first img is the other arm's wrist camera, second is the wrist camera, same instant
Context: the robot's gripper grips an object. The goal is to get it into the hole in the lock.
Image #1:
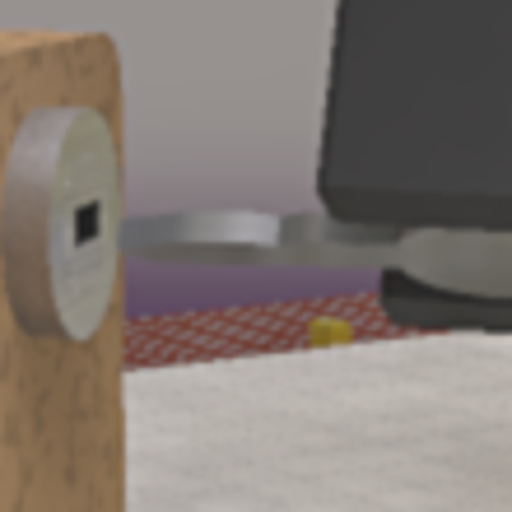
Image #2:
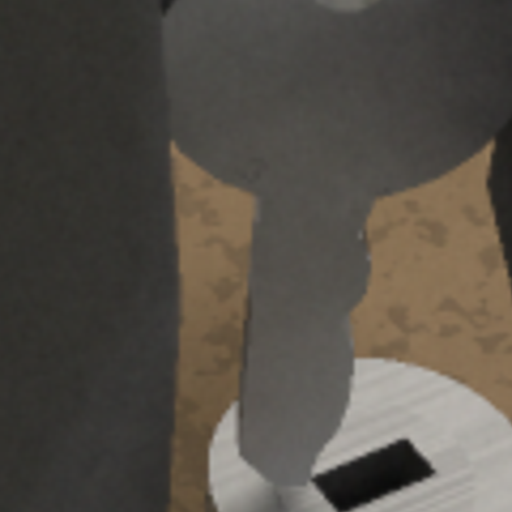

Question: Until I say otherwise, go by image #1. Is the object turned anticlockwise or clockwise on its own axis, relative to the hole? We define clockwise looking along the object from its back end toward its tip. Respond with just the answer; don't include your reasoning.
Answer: clockwise
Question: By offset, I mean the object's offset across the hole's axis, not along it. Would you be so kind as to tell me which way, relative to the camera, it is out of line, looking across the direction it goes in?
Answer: Away from the camera
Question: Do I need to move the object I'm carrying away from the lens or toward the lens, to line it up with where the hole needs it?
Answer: I need to move it toward the lens.
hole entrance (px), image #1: (86, 223)
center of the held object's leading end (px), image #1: (120, 236)
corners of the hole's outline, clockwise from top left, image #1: (72, 209), (98, 198), (98, 236), (73, 248)
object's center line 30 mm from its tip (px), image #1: (451, 240)
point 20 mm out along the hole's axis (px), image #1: (305, 232)
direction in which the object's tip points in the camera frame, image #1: [-0.93, 0.02, 0.35]
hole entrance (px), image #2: (373, 476)
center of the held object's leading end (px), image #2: (288, 469)
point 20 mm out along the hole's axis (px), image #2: (406, 247)
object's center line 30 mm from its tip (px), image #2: (328, 115)
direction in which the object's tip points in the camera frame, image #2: [0.05, 0.74, 0.67]
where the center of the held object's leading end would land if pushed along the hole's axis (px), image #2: (286, 486)
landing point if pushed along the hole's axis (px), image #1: (103, 235)
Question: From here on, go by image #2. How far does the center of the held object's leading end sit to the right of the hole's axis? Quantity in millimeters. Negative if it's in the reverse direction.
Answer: -5.2
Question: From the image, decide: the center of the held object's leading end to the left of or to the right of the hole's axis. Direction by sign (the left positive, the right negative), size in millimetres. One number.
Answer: 5.2
